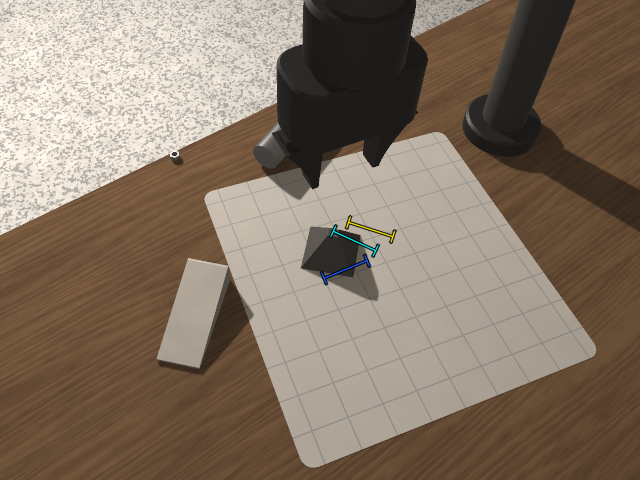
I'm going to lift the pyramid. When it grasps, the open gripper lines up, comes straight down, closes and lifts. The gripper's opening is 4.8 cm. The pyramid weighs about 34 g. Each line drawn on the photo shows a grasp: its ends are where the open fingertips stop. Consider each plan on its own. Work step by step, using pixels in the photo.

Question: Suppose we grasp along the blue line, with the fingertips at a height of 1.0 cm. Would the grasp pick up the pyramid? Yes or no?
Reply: Open fingertips: (324, 278) and (366, 260)
Way in: clear.
The fingers overlap it by 0.5 cm from their tips.
They meet a corner or a slope.
That's too steep for friction to hold.
Answer: No

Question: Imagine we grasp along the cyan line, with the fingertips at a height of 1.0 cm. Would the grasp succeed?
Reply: Open fingertips: (333, 231) and (375, 250)
Way in: a finger hits the pyramid at (330, 228).
Answer: No.
